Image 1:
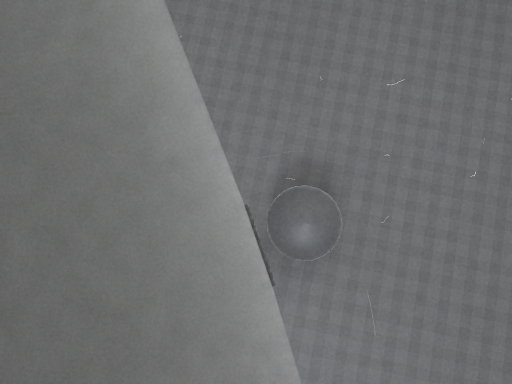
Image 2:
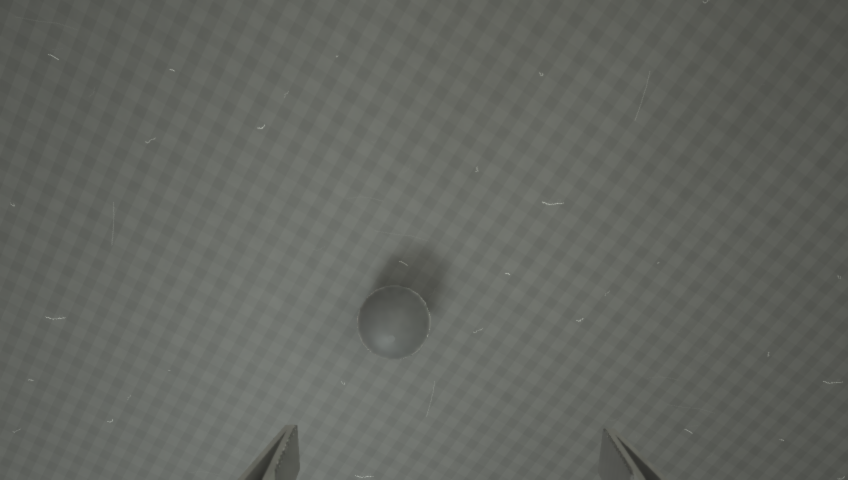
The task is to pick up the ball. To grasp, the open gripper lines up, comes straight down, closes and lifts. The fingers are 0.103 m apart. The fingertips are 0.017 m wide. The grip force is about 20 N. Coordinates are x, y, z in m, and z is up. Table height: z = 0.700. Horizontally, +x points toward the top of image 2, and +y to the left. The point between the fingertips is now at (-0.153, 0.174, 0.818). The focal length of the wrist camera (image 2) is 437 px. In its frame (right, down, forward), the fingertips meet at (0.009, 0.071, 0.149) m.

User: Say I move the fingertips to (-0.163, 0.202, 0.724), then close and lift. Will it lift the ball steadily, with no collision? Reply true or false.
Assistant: true

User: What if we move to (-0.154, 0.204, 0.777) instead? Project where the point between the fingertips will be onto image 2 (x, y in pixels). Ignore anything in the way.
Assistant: (374, 385)

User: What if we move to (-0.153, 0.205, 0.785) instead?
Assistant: (370, 393)

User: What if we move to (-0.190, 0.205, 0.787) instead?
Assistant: (372, 473)

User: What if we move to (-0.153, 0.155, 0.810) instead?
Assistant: (499, 434)

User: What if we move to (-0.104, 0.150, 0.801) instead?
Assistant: (514, 297)

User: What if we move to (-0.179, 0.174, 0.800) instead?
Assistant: (446, 472)

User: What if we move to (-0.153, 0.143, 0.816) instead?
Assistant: (537, 443)

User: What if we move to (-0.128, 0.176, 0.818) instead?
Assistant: (444, 383)
